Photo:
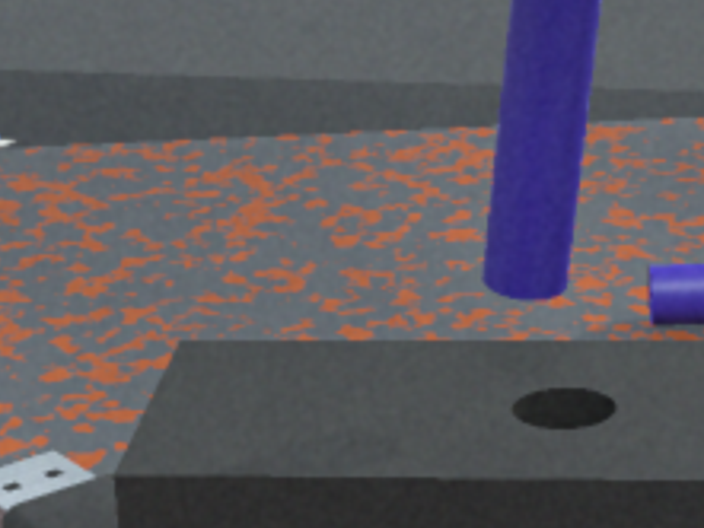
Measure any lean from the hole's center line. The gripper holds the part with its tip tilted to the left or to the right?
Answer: The tip is tilted to the left.
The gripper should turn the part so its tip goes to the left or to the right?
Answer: So the tip goes to the right.
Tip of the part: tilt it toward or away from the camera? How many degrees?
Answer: Toward, 6°
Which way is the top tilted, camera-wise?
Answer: Toward the camera.
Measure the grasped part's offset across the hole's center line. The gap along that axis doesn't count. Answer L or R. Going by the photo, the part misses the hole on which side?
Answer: L
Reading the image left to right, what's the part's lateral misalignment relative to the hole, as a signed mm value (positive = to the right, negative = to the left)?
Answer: -3.2 mm
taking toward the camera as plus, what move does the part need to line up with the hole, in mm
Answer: +2.9 mm
